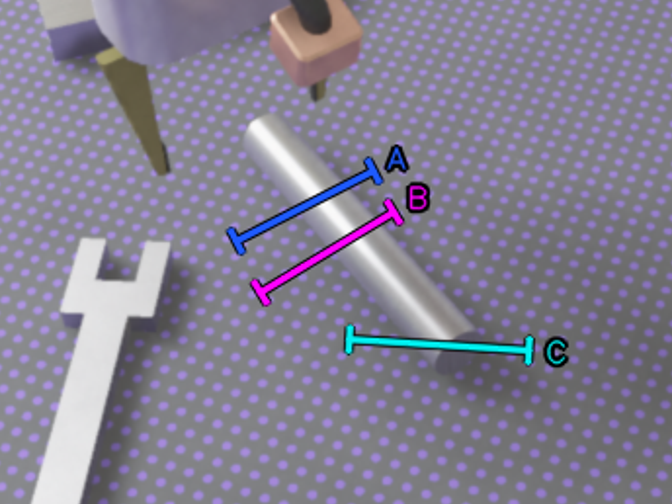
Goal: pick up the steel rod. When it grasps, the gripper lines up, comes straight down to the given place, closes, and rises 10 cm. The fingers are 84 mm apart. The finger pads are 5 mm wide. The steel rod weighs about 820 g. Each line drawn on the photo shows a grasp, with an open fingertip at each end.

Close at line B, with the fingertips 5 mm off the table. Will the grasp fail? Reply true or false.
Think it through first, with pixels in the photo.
Open fingertips: (260, 292) and (393, 212)
Way in: clear.
The fingers overlap it by 23 mm from their tips.
Width at the pads: 27 mm
Once gripped, the pads press on it head-on.
Weight: about 820 g
Center of mass: (355, 236), 8 mm horizontally from the middle of where it's gripped
The pads can hold that.
Answer: false
